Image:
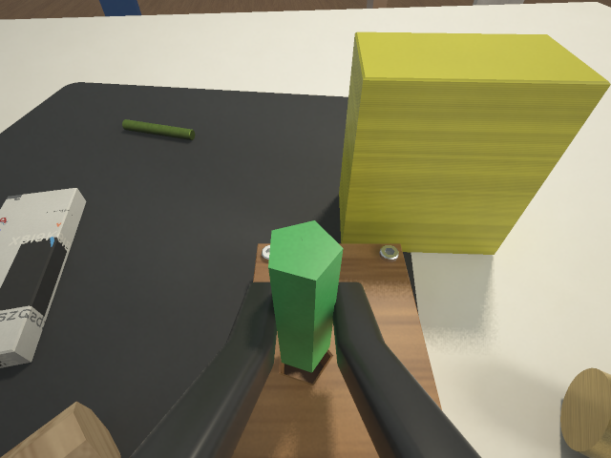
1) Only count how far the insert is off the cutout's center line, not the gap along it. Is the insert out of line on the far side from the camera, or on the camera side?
On the camera side, 1 mm.
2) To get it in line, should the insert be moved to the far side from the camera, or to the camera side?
To the far side from the camera, 1 mm.
